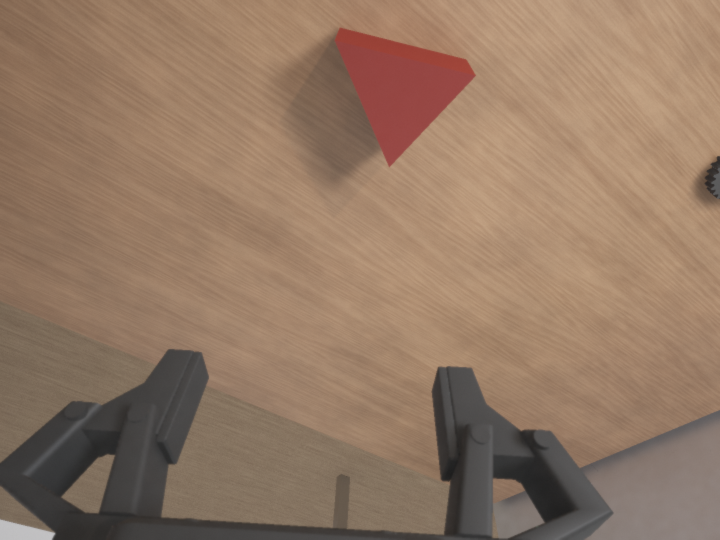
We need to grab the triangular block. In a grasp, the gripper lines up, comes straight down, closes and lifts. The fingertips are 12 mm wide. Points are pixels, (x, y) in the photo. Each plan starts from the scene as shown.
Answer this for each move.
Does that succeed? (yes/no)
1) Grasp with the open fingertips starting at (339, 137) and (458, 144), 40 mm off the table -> no
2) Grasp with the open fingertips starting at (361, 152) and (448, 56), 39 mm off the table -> no
